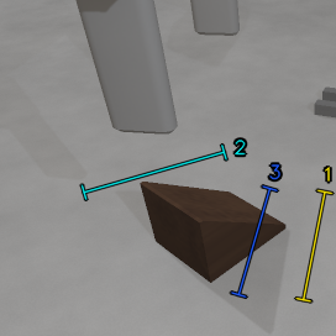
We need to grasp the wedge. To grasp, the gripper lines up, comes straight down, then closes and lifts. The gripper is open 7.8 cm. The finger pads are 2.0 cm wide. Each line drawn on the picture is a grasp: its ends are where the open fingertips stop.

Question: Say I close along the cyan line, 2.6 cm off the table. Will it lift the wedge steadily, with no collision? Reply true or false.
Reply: false
